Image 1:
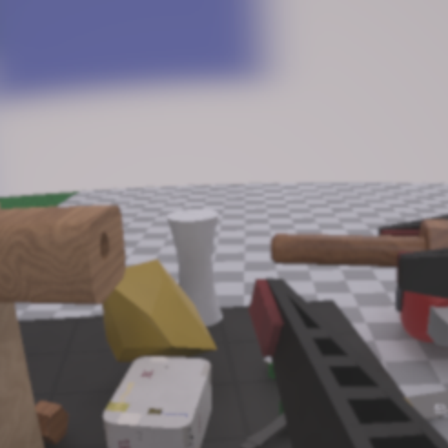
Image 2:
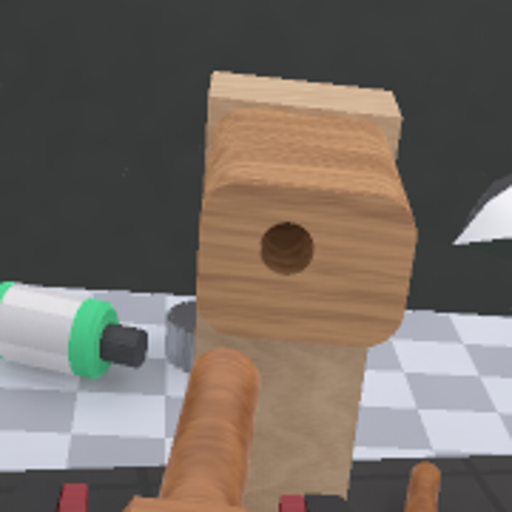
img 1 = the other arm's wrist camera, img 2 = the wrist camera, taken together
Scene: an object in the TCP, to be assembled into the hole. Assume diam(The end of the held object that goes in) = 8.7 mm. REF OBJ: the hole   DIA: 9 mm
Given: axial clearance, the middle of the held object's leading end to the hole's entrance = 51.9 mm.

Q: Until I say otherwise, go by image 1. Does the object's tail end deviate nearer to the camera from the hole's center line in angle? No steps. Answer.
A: Yes

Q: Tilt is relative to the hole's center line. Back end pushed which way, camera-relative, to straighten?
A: Away from the camera.

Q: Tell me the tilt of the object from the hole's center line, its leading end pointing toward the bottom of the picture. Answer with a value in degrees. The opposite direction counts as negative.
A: -1

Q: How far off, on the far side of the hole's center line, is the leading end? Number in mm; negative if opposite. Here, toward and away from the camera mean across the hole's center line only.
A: -9

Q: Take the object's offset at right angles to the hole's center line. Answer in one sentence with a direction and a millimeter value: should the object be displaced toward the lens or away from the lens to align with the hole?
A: It should be displaced 9 mm away from the lens.
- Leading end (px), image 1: (271, 248)
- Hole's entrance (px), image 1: (104, 246)
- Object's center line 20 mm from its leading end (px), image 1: (342, 250)
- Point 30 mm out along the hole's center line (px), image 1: (199, 245)
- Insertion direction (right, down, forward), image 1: [-0.98, -0.01, 0.19]
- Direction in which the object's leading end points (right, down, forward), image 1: [-0.97, -0.03, 0.24]
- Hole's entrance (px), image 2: (286, 249)
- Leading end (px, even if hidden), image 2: (226, 375)
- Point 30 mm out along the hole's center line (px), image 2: (289, 322)
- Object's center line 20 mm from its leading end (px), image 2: (210, 454)
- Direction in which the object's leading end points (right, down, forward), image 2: [0.01, -0.55, 0.84]
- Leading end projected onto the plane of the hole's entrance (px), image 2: (236, 235)
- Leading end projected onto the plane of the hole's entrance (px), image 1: (95, 249)
